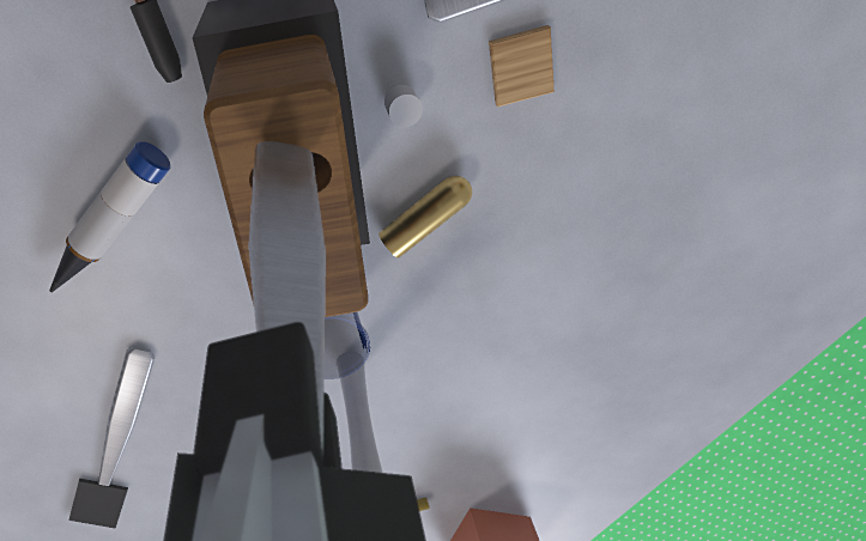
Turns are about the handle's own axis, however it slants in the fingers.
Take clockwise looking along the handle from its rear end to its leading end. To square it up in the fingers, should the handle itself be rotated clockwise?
No
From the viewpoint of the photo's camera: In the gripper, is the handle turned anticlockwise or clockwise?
Clockwise
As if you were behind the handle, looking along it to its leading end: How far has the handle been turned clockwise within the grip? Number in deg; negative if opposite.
26
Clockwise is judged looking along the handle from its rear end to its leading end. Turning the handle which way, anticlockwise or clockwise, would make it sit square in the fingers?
Anticlockwise
